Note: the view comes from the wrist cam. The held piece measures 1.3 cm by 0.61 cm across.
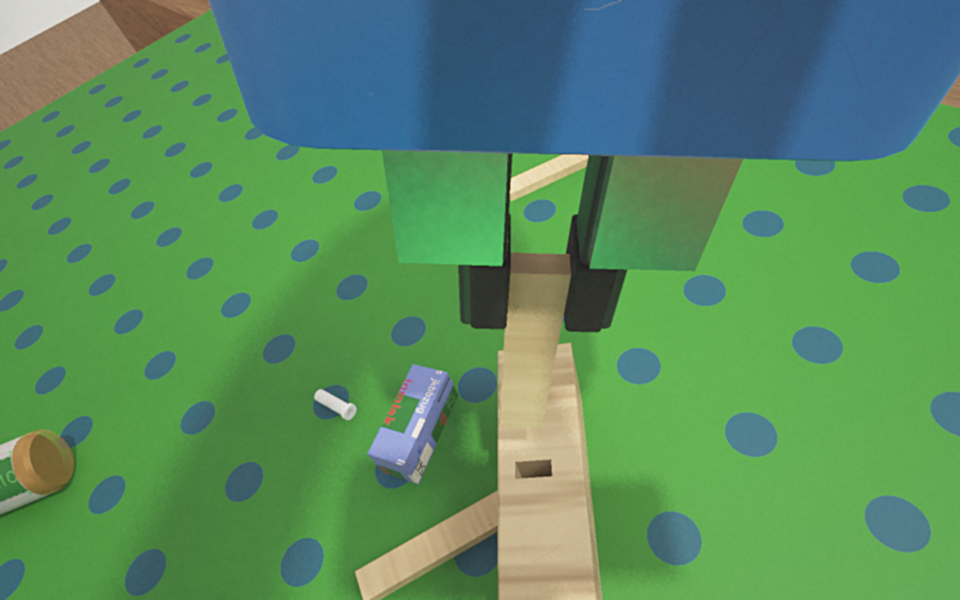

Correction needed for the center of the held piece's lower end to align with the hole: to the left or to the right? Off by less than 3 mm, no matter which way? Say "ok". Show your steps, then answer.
Tip at (520, 418), hole at (533, 469)
Gap along the axis ≈ 38.3 mm
Pushed straight in, it lands at (538, 467)
Its miss has a component of 5.8 px to the right
Scale that way ≈ 2.78 px/mm
Offset = 5.8 / 2.78 = 2.1 mm
Answer: ok

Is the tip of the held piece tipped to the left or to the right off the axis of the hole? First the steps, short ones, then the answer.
Tip at (520, 418)
50 mm back along its center line: (532, 320)
If it were straight, that would be at (486, 324)
The difference has a component of 44.8 px to the right
At about 4.1 px/mm, that's 44.8 / 4.1 = 10.9 mm
Its tail end leans asin(10.9 / 50) = 13° that way, so its tip points to the left
Answer: Left
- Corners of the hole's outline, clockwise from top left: (514, 461), (551, 459), (552, 476), (515, 479)
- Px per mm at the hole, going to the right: 2.8
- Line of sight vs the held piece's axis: 28°
